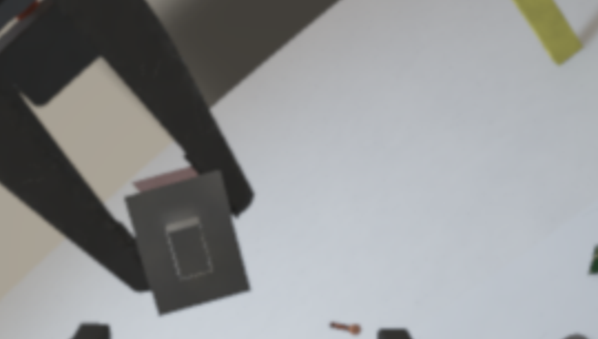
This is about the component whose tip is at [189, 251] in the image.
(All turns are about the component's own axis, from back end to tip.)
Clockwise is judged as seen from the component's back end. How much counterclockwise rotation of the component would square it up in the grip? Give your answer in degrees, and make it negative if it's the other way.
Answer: -26
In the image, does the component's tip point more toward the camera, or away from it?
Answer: Toward
